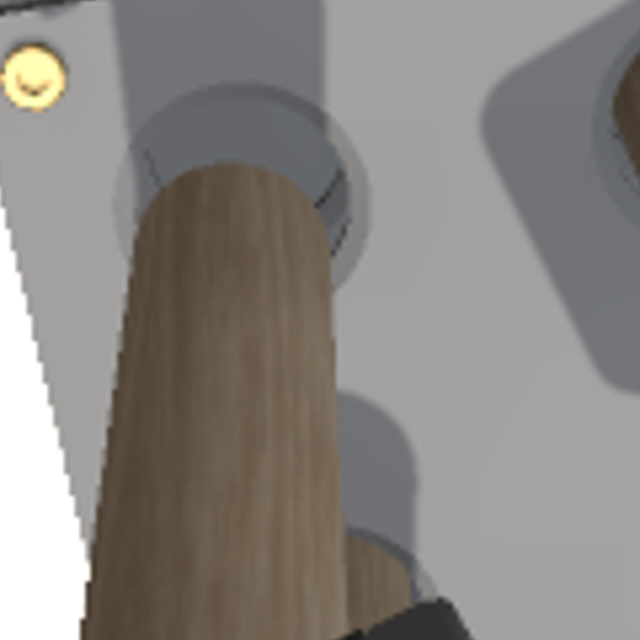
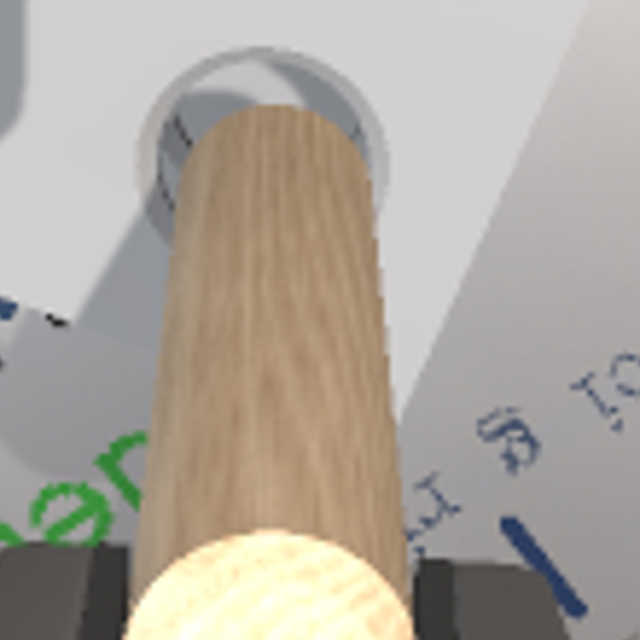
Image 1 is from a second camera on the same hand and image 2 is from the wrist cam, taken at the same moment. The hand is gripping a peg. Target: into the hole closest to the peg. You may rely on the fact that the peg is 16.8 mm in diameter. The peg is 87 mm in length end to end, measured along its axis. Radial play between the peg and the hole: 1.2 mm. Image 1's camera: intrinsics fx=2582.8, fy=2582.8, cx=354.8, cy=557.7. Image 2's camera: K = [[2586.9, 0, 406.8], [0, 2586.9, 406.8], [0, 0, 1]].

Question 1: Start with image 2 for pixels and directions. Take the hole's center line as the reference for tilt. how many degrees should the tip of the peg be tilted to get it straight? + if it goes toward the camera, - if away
+2°
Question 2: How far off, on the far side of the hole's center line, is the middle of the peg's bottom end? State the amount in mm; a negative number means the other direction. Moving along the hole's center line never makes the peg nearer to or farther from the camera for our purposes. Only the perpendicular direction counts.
-0.7
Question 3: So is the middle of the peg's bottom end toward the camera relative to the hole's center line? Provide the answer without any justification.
Yes
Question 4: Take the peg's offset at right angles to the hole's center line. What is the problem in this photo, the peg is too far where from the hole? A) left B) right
B
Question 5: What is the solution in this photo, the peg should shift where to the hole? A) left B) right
A
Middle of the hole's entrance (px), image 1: [242, 209]
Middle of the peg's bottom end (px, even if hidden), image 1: [232, 248]
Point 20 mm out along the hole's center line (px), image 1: [238, 285]
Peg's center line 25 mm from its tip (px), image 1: [227, 365]
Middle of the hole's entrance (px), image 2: [262, 169]
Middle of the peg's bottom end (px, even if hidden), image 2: [275, 190]
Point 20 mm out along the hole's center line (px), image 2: [256, 253]
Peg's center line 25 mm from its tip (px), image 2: [274, 292]
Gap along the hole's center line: 7.0 mm
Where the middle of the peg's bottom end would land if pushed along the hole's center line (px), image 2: [277, 162]
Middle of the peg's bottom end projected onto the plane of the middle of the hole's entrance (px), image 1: [233, 222]
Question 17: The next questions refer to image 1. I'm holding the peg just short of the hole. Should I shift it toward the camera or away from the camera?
I should shift it toward the camera.
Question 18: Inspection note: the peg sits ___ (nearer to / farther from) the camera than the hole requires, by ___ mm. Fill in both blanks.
Farther from, 1.3 mm
